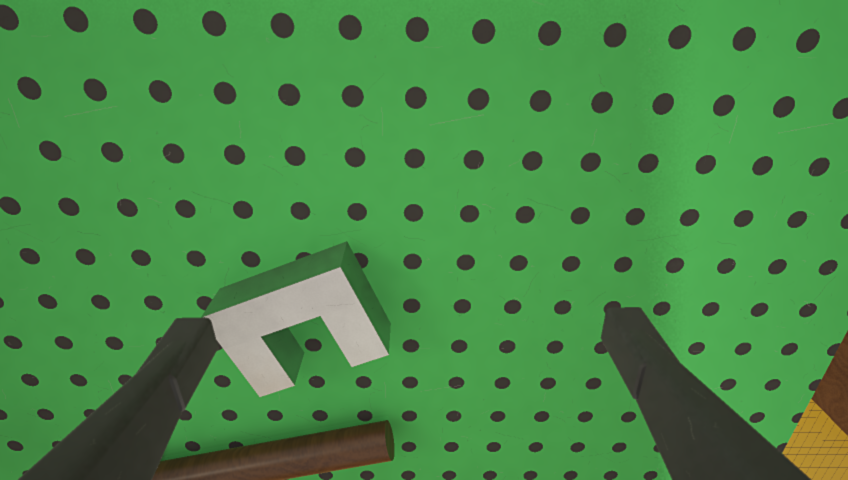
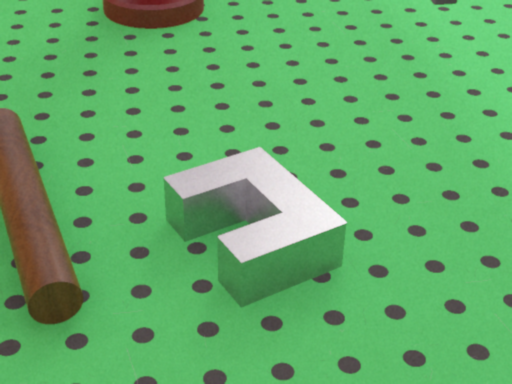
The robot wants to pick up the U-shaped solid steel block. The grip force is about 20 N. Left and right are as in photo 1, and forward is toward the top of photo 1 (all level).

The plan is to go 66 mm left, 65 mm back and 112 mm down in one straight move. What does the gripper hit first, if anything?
Nothing
